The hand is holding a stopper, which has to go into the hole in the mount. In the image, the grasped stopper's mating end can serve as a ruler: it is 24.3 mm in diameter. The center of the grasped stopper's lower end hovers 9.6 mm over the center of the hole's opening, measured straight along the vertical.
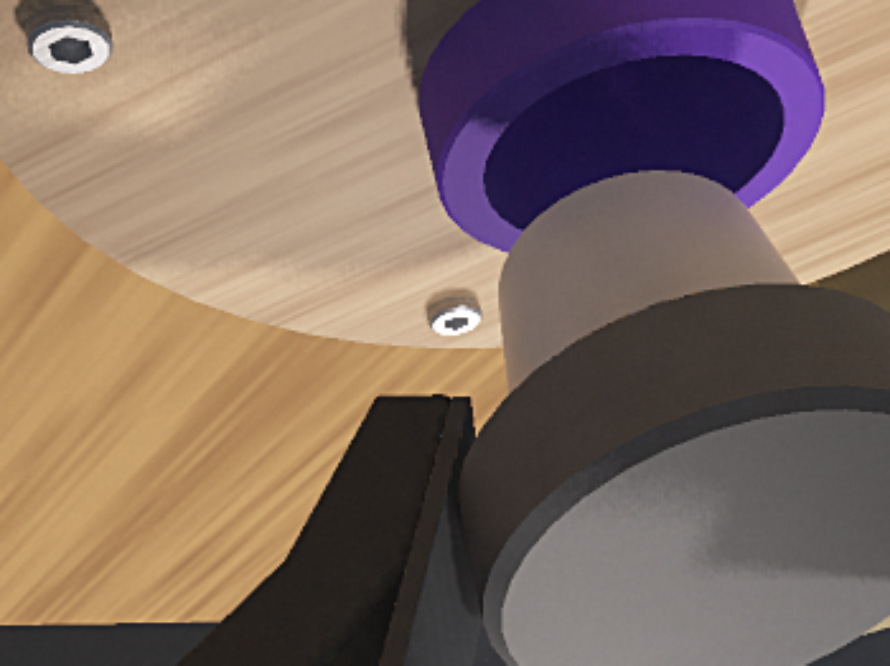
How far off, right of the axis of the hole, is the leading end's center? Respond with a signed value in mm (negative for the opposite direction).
-3.1
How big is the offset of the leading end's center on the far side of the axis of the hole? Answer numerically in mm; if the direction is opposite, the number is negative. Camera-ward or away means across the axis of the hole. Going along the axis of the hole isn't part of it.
0.8
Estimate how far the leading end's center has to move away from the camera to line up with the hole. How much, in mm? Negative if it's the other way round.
-0.8
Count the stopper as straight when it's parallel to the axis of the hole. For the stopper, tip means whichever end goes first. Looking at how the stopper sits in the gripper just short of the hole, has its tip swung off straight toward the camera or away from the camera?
Its tip has swung 14.7° away from the camera.
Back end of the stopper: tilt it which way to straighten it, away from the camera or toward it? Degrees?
Away from the camera, 14.7°
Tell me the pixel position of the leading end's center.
(630, 275)
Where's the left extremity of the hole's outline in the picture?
(488, 200)
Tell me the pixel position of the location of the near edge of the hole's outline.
(611, 65)
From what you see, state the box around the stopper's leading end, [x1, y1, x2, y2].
[499, 170, 758, 367]
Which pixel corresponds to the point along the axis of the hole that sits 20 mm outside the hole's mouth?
(703, 378)
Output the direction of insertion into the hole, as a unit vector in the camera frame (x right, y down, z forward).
[-0.27, -0.89, 0.37]
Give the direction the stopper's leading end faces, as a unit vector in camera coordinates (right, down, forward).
[-0.30, -0.75, 0.59]
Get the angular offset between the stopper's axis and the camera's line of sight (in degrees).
47.1
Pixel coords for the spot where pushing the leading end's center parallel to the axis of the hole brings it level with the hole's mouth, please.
(601, 172)
